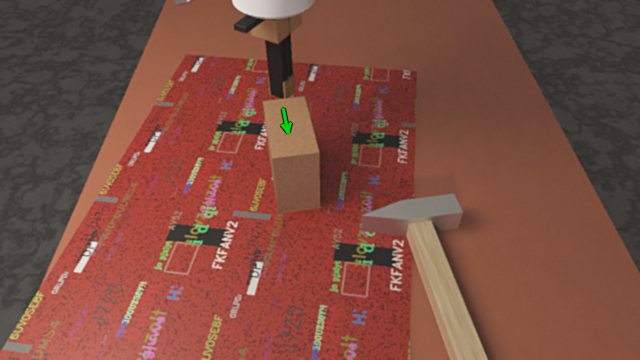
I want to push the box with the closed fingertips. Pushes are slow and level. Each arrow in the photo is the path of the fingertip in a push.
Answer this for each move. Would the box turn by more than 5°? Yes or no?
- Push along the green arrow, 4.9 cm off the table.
No
